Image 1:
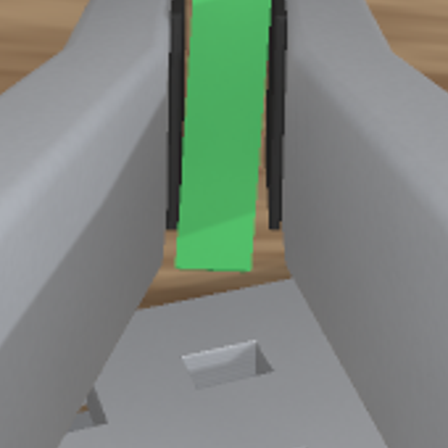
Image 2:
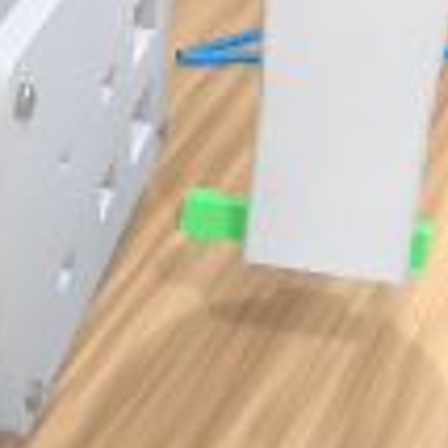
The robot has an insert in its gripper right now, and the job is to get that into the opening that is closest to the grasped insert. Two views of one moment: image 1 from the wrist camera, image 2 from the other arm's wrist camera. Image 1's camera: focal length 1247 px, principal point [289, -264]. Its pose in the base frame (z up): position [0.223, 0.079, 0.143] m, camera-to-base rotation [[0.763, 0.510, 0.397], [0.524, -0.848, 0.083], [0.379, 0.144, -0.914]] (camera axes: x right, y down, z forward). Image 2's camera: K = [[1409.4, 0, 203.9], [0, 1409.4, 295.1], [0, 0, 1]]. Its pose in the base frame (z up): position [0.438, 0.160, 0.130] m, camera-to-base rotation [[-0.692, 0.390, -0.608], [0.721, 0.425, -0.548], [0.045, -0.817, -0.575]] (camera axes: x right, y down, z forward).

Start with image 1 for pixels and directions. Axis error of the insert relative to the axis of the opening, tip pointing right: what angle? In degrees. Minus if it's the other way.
-3
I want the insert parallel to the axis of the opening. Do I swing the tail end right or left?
Left
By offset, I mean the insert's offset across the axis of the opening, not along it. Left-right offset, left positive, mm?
2.0 mm
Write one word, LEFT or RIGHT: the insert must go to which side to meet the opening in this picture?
RIGHT
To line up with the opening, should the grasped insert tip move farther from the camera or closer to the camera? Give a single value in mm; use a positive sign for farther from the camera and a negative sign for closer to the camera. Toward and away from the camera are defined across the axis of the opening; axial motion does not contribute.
-1.9
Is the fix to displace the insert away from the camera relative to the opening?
No
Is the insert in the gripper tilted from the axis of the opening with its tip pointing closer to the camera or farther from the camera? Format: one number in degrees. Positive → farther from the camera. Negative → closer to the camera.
0
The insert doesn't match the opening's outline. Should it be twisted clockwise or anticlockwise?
anticlockwise
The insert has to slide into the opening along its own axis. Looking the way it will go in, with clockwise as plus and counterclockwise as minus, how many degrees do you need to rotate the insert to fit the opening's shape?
-19°
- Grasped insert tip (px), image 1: [213, 260]
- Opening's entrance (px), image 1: [227, 364]
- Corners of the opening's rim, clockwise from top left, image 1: [182, 357], [256, 340], [274, 370], [197, 388]
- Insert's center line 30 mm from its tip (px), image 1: [230, 12]
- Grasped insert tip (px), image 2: [184, 209]
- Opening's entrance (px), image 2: [107, 188]
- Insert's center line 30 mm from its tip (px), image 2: [380, 238]
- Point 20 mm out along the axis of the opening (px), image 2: [237, 207]
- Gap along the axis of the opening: 11.7 mm
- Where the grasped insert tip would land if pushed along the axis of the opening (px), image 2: [109, 198]
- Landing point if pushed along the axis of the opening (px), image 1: [210, 353]
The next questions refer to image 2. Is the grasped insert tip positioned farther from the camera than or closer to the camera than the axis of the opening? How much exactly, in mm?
Farther, 2.3 mm
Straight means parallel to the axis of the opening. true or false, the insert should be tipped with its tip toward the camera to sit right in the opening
true
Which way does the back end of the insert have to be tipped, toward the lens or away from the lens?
Away from the lens
